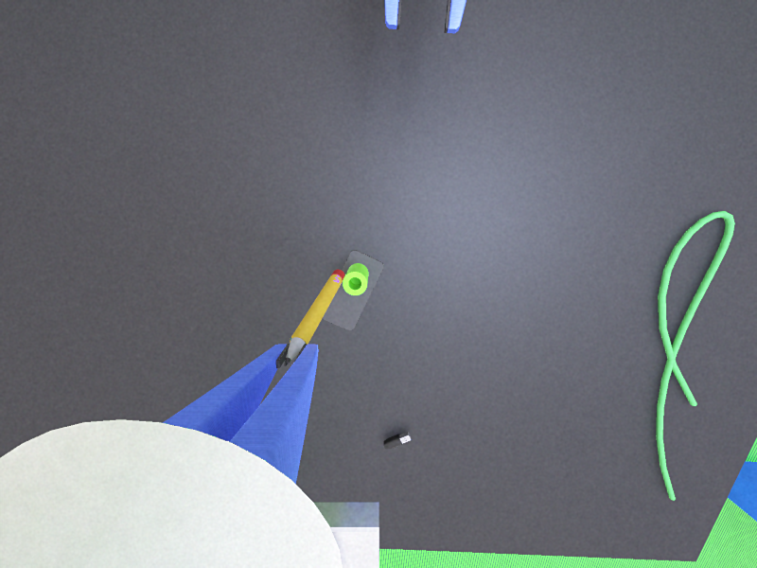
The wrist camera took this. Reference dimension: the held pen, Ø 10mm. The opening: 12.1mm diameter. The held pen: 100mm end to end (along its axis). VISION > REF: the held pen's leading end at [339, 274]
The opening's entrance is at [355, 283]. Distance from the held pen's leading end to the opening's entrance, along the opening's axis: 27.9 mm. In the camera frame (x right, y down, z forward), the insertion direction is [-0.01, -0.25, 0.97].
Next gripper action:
Tilt the held pen's back end 9° to the right and 15° toward the top of the picture, pivoting on its leading end. Move the held pen 10.4 mm to the right and 15.0 mm toward the bottom of the picture. Then slide it straight in.
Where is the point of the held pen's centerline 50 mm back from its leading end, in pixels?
[318, 309]
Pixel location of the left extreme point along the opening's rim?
[348, 283]
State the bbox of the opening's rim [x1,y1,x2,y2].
[348, 277, 361, 290]
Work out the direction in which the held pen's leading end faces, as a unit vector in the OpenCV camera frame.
[0.15, -0.49, 0.86]
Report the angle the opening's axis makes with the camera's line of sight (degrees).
15°
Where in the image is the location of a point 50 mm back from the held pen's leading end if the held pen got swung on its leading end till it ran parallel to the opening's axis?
[328, 291]
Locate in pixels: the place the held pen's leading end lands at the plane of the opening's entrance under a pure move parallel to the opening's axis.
[343, 267]
